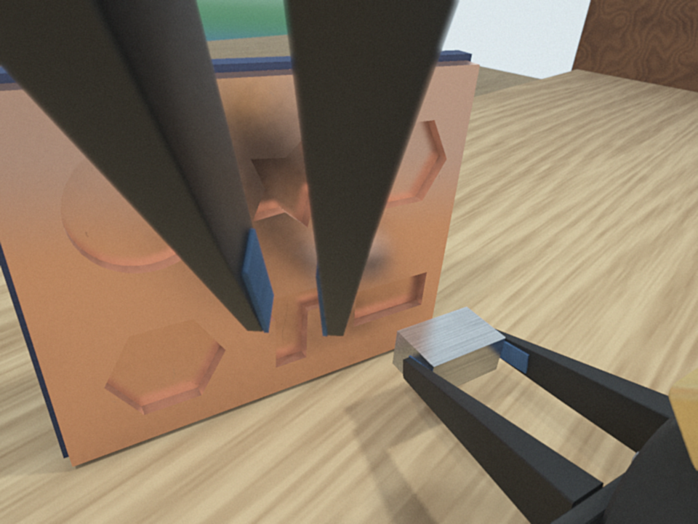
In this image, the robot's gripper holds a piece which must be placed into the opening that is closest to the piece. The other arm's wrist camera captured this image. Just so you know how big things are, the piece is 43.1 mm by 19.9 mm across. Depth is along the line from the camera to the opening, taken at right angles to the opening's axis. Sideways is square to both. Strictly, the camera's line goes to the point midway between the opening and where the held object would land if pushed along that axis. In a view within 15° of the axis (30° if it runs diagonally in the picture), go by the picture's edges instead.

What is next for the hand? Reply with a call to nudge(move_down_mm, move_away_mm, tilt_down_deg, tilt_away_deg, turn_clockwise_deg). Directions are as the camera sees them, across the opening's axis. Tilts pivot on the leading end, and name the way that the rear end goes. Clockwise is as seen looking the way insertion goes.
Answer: nudge(0.2, -0.5, 0, 0, 0)
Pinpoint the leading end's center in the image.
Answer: (430, 334)
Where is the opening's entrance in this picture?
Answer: (390, 298)
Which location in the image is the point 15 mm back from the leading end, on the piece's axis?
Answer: (450, 352)
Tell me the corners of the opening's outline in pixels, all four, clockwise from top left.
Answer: (356, 292), (426, 271), (421, 304), (353, 326)
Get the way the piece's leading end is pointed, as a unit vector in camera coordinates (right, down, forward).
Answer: [-0.52, -0.48, 0.71]
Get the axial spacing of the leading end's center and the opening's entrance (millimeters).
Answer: 33.0
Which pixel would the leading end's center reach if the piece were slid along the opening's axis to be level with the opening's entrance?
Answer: (391, 299)
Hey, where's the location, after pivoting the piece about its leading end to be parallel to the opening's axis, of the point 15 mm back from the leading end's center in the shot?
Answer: (450, 352)
